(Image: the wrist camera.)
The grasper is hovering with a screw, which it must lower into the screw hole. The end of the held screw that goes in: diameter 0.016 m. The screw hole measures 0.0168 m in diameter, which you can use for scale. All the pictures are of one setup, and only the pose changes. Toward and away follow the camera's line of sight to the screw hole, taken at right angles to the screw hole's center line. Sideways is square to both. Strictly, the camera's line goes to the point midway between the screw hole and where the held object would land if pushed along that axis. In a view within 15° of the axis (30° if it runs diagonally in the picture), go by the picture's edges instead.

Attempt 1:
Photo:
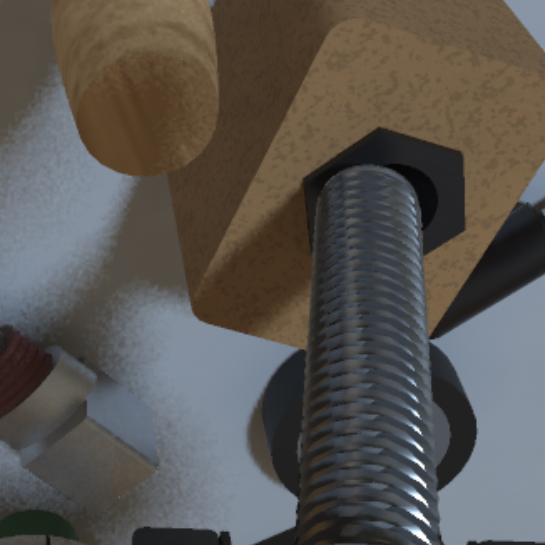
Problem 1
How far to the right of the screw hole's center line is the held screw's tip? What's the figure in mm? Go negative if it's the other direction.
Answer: -3
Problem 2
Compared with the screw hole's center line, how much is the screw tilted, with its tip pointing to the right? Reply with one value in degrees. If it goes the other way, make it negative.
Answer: 11
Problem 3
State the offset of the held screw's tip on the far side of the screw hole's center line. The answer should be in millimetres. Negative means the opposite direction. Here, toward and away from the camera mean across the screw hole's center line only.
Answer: -6
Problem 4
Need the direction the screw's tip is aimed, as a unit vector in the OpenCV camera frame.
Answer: [0.24, -0.50, 0.83]

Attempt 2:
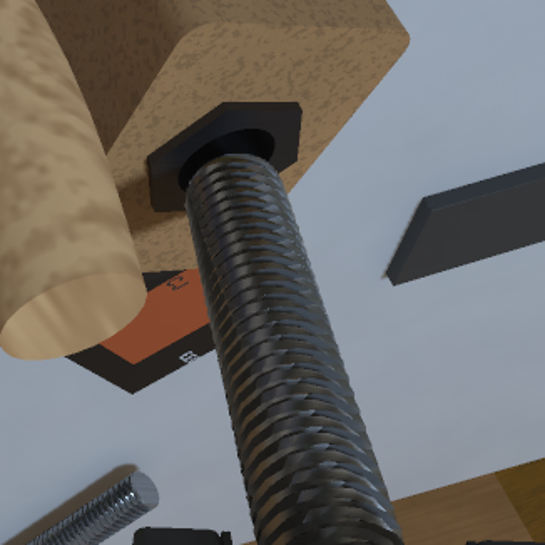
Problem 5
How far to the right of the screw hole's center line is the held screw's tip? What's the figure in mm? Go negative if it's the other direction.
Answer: -1
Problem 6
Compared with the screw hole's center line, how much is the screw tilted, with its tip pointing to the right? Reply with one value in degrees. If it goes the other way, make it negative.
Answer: 7
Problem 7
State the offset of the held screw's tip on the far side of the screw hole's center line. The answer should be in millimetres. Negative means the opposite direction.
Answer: 2
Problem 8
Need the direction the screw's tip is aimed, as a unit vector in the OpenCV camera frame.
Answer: [0.01, -0.52, 0.85]

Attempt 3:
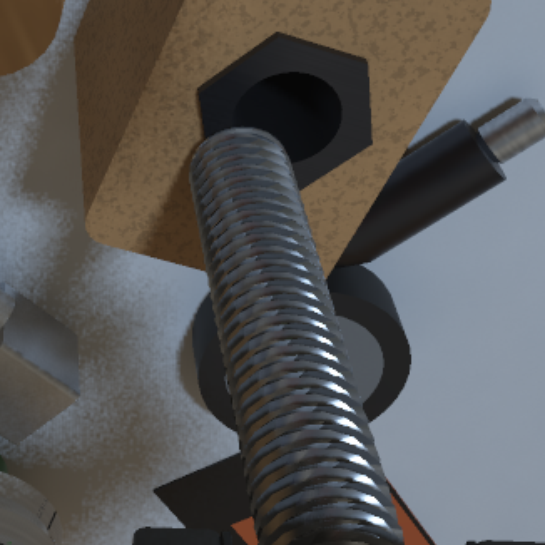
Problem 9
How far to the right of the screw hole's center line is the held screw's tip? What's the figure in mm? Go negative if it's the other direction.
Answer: -9
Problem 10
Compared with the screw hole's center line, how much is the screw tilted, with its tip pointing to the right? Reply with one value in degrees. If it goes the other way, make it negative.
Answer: 0
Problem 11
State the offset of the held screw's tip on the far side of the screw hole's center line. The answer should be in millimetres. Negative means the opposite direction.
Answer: 6
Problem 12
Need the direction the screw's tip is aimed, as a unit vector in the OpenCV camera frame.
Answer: [0.01, -0.58, 0.82]

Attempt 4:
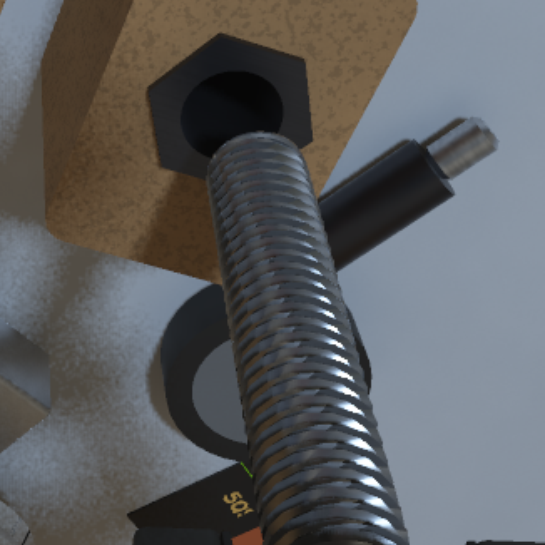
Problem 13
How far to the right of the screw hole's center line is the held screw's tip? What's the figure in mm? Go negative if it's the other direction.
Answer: 1
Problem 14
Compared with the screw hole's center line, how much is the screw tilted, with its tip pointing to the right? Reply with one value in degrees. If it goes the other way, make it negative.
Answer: 3
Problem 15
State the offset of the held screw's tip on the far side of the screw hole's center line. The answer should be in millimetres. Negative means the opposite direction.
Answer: 5
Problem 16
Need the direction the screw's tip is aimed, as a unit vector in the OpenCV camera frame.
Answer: [0.05, -0.57, 0.82]

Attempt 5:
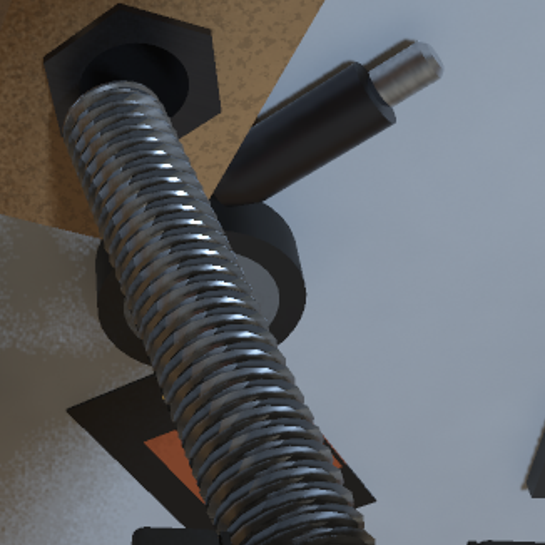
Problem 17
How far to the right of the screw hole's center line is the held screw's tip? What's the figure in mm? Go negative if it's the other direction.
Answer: -4
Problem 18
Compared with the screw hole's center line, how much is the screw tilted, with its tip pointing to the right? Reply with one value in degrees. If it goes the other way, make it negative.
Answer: -13
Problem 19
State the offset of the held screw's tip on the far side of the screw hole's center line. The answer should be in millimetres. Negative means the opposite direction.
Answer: 2
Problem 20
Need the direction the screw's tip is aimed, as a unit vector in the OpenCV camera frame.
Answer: [-0.21, -0.67, 0.72]

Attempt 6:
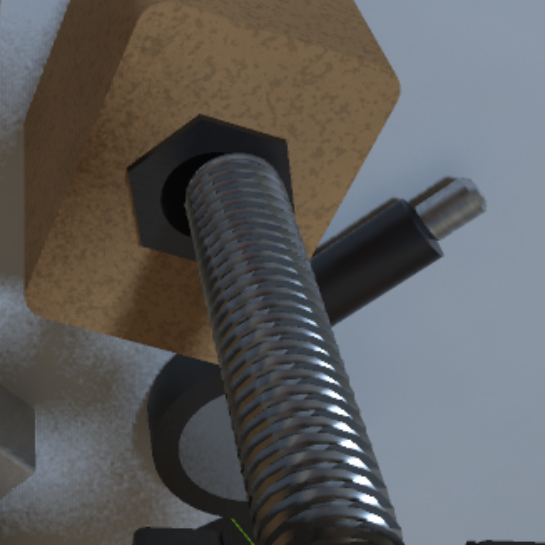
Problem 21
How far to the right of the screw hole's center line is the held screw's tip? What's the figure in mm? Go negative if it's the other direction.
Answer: 3
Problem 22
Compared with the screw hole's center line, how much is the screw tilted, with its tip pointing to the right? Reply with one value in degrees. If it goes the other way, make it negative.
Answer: 0
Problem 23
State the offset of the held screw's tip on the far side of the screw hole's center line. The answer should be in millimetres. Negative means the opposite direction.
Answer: -1
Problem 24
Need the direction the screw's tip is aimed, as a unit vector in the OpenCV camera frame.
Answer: [0.01, -0.52, 0.85]

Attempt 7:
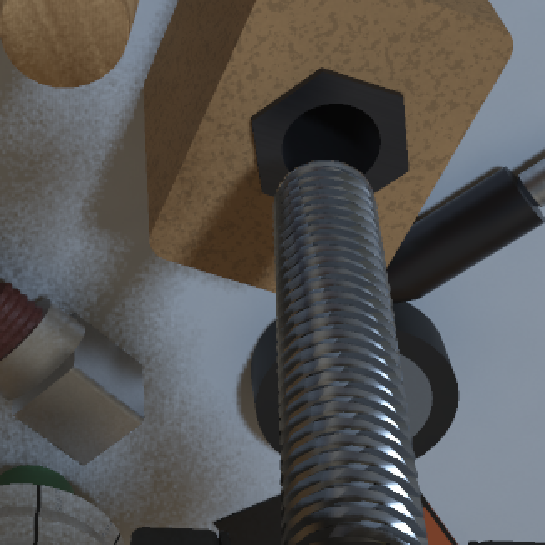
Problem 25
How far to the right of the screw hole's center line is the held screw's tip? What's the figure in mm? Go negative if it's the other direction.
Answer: -3
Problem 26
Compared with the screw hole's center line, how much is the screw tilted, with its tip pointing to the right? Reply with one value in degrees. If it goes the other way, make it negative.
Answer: 5
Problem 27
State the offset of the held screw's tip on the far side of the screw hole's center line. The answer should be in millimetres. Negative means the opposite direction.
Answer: -2
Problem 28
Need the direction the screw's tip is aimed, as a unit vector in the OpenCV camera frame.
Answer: [0.17, -0.51, 0.85]

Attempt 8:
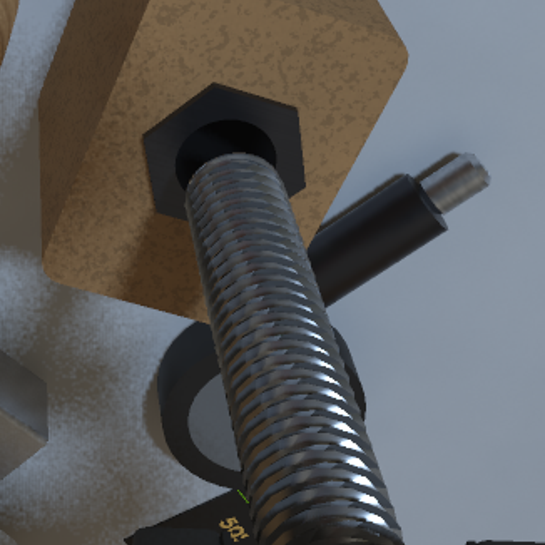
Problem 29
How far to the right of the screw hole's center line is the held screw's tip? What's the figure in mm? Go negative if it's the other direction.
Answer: 0
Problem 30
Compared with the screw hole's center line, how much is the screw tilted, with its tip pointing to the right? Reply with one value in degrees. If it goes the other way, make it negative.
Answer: 0
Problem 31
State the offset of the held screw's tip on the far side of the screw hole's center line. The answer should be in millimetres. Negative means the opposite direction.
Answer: 0
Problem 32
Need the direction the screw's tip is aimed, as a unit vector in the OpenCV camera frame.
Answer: [0.01, -0.52, 0.85]
